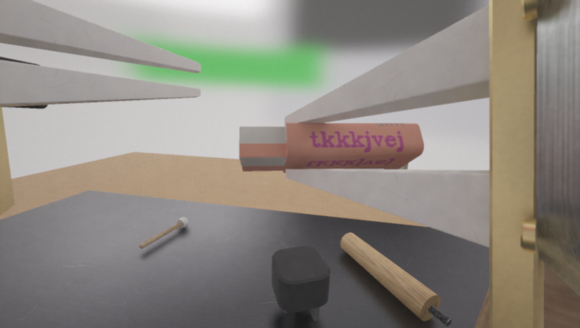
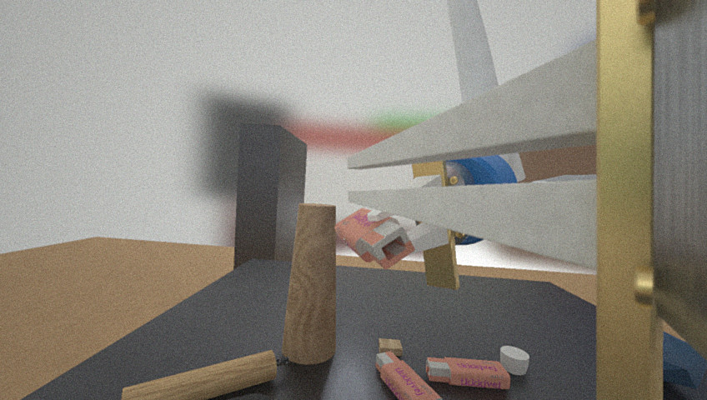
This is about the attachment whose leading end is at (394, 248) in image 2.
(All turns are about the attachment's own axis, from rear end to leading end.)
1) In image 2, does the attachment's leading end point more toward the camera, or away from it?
Toward
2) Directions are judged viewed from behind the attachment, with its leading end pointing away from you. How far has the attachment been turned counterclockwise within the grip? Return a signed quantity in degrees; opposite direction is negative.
-21
